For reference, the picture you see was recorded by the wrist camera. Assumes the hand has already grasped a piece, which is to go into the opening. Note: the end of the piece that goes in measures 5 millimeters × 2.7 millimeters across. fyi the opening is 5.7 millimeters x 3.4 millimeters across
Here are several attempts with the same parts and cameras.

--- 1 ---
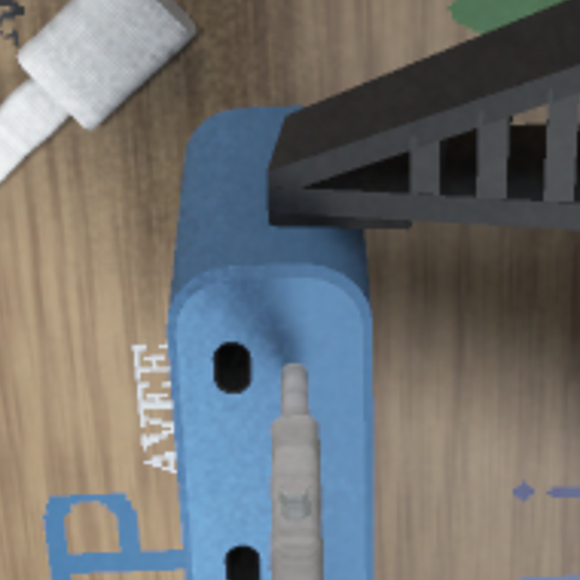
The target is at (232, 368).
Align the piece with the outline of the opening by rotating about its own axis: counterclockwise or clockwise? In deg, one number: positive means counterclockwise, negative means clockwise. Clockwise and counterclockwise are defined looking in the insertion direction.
0
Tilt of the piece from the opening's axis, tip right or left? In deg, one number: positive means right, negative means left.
0
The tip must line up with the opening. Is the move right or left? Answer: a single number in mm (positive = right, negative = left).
-6
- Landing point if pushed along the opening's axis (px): (294, 367)
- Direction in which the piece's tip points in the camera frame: [0.03, -0.54, 0.84]

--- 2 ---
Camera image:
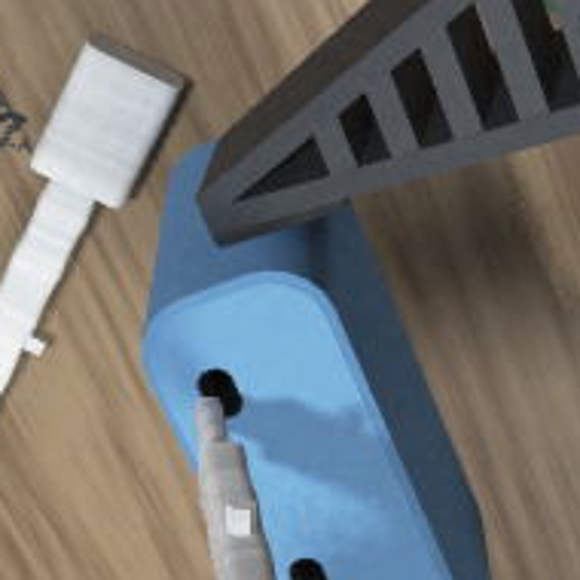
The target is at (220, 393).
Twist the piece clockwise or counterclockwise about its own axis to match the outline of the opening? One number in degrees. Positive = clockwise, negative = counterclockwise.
-21
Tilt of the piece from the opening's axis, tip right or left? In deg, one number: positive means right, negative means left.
-8
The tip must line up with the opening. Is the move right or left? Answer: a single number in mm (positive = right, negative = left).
1
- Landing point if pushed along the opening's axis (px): (210, 398)
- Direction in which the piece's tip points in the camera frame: [-0.10, -0.48, 0.87]

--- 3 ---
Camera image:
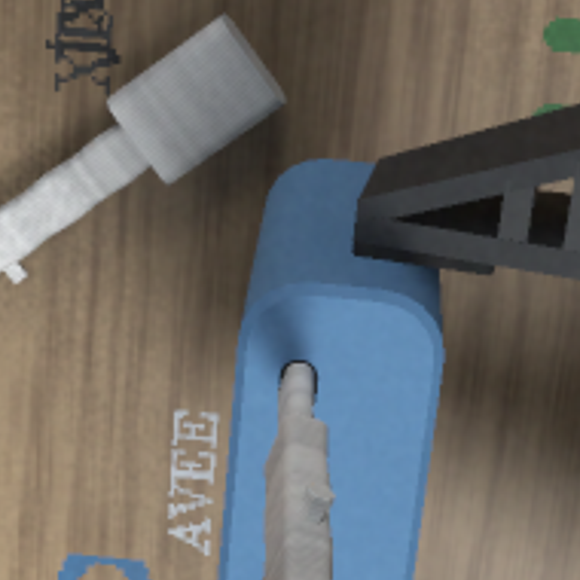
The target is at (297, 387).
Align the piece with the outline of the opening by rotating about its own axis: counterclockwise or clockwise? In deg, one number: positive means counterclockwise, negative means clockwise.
14
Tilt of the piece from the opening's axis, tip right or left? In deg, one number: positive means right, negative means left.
-4
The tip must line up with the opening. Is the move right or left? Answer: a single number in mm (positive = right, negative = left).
0
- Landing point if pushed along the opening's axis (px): (296, 375)
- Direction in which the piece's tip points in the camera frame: [0.03, -0.55, 0.84]

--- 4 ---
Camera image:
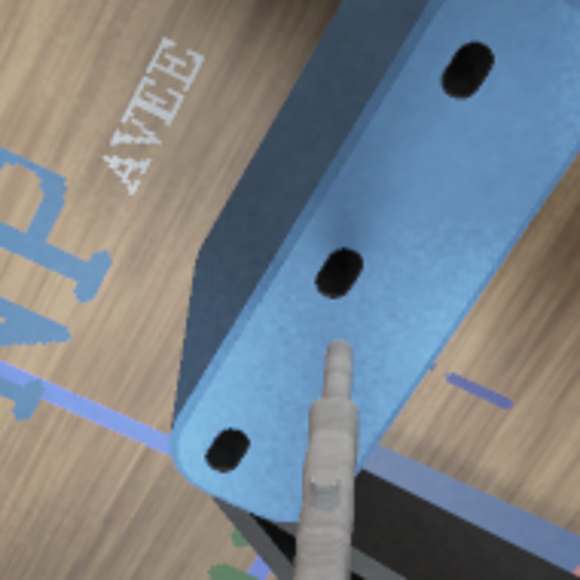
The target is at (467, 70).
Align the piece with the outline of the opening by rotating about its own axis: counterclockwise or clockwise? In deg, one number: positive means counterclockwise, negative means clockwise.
-29
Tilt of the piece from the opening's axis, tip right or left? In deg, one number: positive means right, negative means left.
2
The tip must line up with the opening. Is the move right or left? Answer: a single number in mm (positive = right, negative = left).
14
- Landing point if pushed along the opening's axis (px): (340, 304)
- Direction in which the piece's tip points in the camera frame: [0.10, -0.59, 0.80]

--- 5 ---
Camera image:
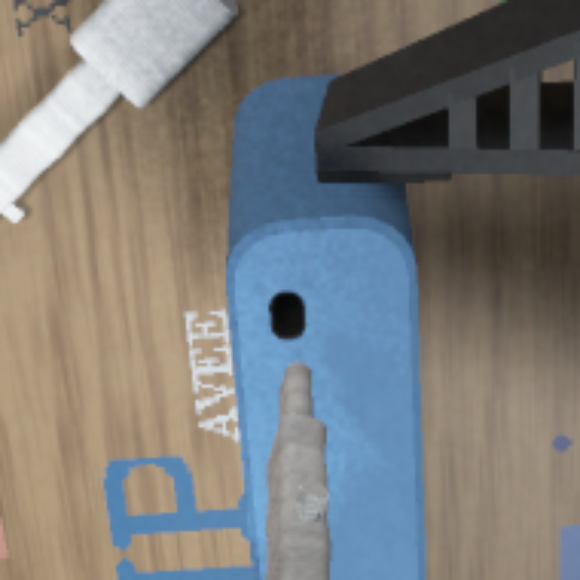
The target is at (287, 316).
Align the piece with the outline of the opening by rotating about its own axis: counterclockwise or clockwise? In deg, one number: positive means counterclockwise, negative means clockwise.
17
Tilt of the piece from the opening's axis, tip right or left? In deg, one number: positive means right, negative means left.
0
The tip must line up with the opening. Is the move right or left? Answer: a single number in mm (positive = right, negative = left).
-1
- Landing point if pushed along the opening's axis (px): (294, 293)
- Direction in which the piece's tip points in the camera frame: [0.03, -0.55, 0.84]

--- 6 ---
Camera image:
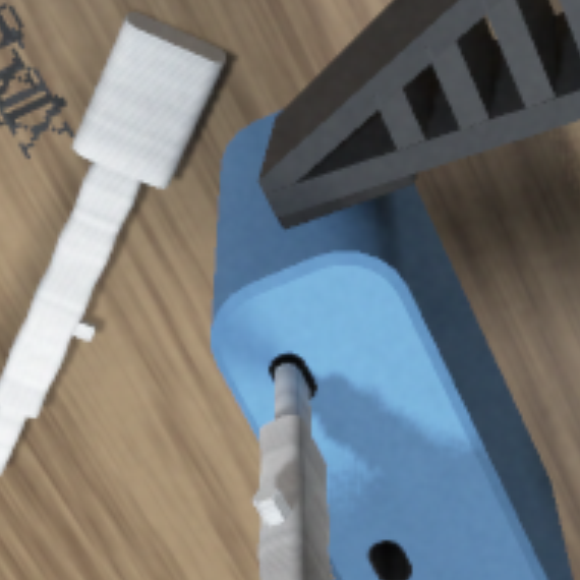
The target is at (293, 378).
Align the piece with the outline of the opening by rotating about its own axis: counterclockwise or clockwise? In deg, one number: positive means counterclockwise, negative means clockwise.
0
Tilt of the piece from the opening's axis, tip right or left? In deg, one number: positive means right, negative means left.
0
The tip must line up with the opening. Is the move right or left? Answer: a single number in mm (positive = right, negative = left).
0
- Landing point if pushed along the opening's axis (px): (291, 379)
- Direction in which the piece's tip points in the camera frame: [0.03, -0.54, 0.84]

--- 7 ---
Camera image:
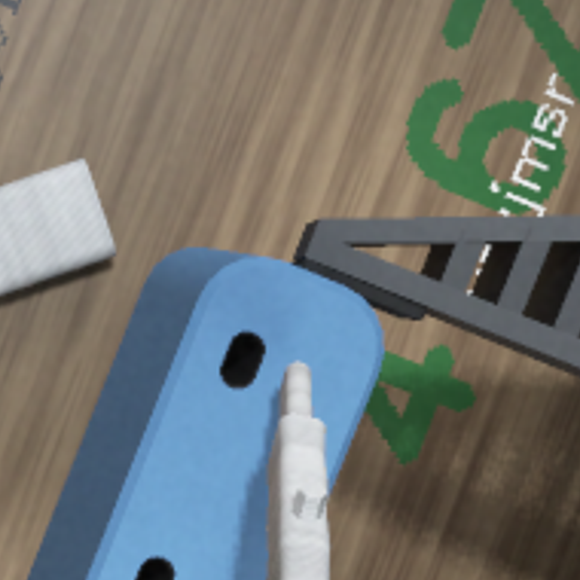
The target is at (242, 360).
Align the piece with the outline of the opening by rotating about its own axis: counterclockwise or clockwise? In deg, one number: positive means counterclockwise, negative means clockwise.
-13
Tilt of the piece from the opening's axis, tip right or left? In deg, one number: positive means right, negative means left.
11
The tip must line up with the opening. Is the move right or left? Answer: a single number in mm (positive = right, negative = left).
-4
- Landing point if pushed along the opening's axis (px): (282, 376)
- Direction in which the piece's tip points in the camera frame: [0.03, -0.55, 0.84]

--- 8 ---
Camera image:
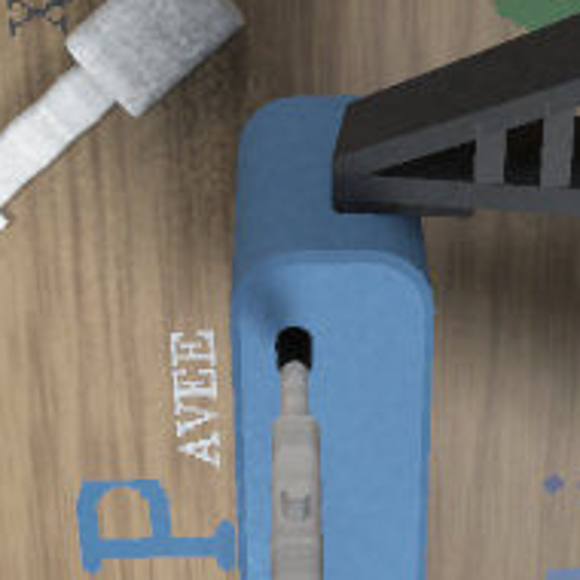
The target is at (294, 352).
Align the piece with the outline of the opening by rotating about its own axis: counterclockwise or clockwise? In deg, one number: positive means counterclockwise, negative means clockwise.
0
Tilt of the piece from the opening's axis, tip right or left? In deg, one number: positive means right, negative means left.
0
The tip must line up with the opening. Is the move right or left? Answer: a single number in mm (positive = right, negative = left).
0
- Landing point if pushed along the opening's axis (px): (294, 352)
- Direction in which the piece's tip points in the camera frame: [0.03, -0.55, 0.84]
